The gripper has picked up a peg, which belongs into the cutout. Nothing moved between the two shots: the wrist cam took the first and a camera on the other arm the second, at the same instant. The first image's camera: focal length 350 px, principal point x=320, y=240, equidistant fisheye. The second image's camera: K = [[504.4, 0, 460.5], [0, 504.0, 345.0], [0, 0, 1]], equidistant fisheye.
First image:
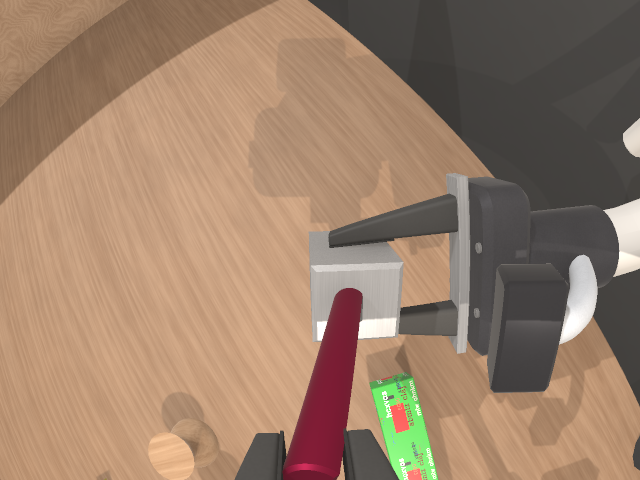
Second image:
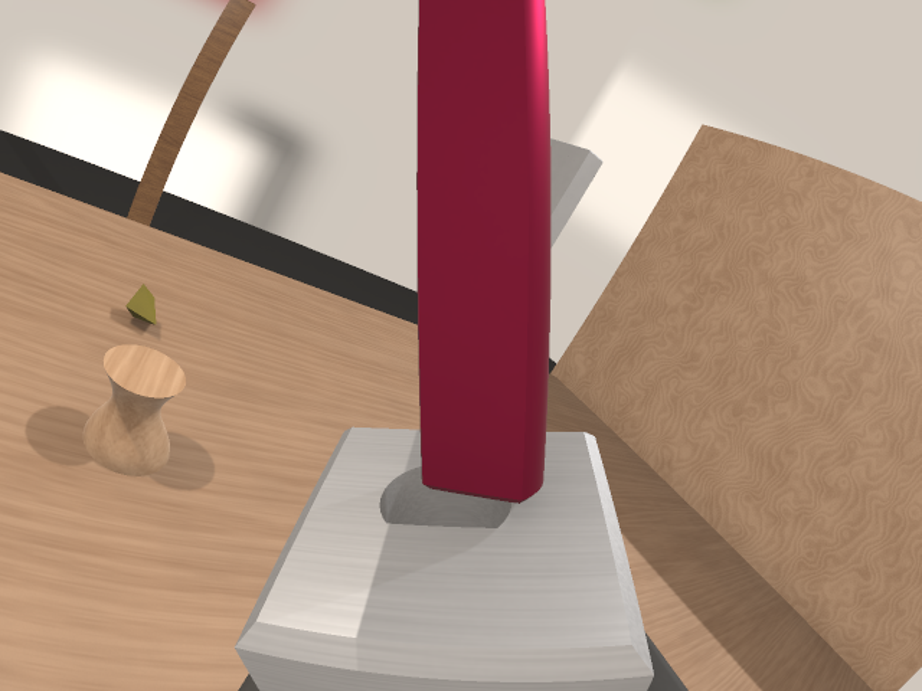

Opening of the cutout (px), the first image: x=352, y=309
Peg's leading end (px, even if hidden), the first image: x=349, y=301
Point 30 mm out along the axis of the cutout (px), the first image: x=362, y=345
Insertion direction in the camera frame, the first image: [-0.04, -0.26, 0.96]
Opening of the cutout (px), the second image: x=445, y=499
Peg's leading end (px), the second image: x=482, y=485
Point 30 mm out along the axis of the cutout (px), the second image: x=433, y=235
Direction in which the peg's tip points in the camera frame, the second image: [0.00, 0.98, 0.18]
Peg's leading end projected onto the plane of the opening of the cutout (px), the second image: x=482, y=494
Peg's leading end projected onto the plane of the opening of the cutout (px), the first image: x=349, y=300
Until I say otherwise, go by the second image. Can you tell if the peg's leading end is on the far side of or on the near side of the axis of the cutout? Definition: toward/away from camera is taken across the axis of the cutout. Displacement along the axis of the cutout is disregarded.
Far side
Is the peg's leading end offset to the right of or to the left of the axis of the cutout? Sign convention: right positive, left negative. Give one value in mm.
+4
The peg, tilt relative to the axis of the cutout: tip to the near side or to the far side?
Near side
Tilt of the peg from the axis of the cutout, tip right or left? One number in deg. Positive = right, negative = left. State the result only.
-1
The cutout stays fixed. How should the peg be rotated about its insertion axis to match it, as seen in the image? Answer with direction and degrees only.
counterclockwise 17 degrees
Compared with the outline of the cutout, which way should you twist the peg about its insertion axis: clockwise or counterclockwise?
Twist it counterclockwise.
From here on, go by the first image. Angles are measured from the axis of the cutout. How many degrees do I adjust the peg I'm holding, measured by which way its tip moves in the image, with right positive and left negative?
-11°
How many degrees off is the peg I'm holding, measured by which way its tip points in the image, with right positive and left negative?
11°
